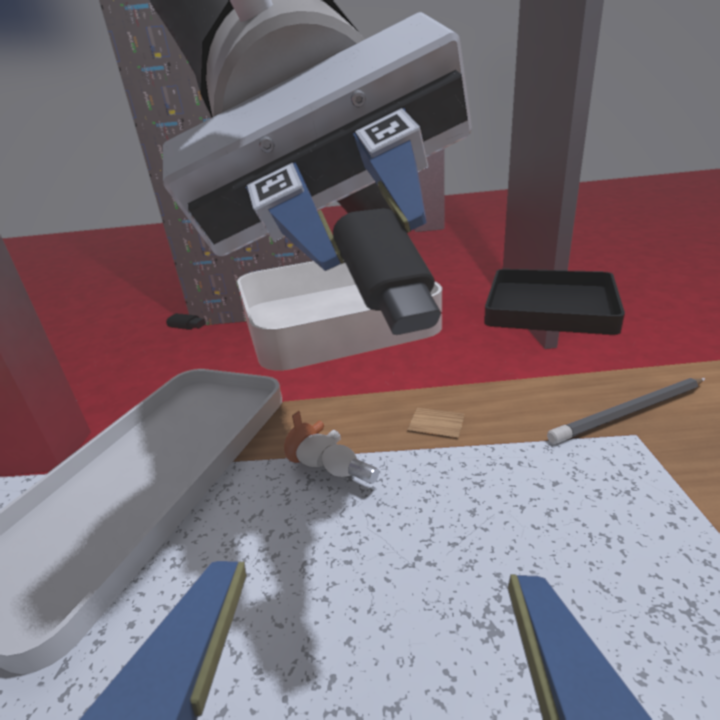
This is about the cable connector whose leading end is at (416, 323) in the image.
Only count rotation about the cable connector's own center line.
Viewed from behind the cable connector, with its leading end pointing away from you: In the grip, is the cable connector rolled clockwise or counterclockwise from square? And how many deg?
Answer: Counterclockwise, 25°
